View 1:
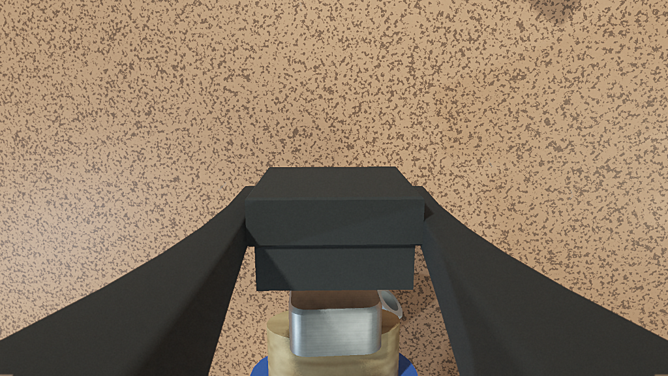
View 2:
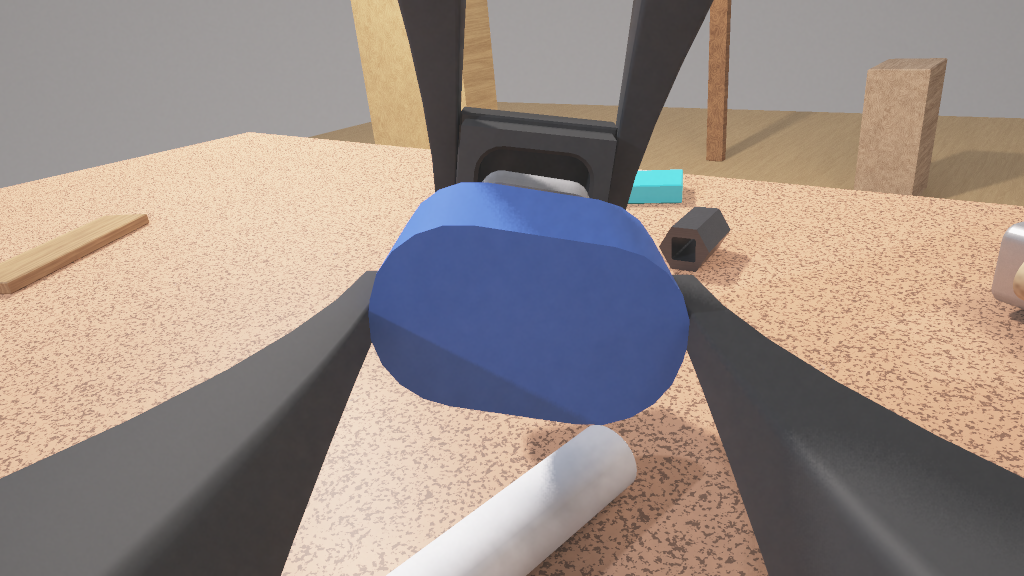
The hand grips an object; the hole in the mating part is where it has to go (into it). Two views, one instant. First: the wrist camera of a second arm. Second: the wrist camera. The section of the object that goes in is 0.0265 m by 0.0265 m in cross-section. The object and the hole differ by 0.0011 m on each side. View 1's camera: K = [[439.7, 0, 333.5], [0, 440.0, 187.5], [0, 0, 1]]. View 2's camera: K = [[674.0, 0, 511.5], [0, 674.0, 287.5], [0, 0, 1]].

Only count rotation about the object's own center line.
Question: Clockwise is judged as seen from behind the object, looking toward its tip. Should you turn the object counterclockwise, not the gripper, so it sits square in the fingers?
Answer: Yes
